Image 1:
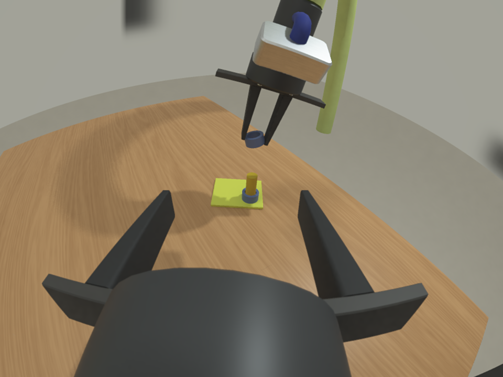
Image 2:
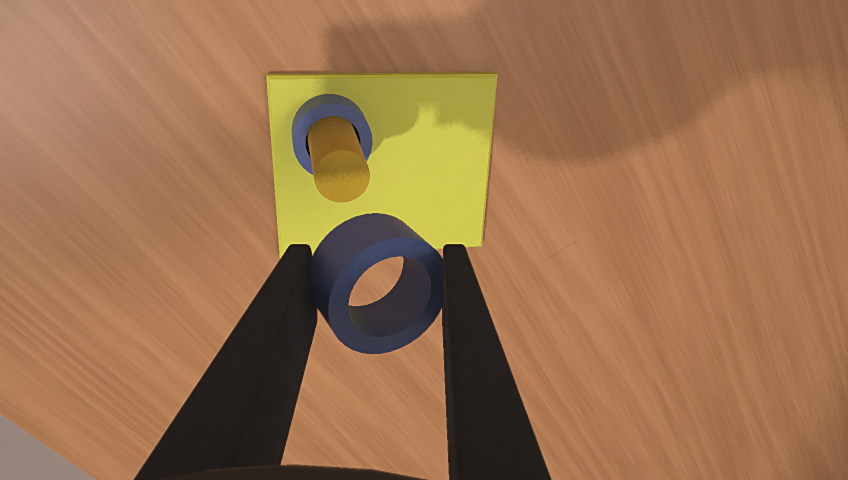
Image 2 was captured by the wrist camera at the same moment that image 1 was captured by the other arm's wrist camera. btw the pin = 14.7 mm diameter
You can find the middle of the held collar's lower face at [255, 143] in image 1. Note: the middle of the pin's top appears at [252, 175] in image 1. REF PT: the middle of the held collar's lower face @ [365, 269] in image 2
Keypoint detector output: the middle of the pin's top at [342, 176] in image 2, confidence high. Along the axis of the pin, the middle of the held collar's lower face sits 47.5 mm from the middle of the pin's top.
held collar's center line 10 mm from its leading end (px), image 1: [253, 136]
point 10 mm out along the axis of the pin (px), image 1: [252, 169]
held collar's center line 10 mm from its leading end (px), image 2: [386, 292]
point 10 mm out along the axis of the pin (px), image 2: [346, 191]
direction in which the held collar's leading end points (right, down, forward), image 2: [-0.46, -0.40, 0.79]
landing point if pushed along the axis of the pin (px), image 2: [342, 180]
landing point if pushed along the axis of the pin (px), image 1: [252, 174]
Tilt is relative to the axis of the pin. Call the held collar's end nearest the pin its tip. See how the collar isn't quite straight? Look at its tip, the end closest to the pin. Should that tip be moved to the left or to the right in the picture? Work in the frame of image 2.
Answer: Right
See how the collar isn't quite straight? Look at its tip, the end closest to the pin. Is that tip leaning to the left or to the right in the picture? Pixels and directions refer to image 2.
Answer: Left
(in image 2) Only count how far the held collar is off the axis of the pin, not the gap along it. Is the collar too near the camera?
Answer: No
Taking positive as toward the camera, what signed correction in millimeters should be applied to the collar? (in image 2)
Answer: +1.1 mm
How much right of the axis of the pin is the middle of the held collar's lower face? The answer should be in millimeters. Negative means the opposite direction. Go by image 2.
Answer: -0.3
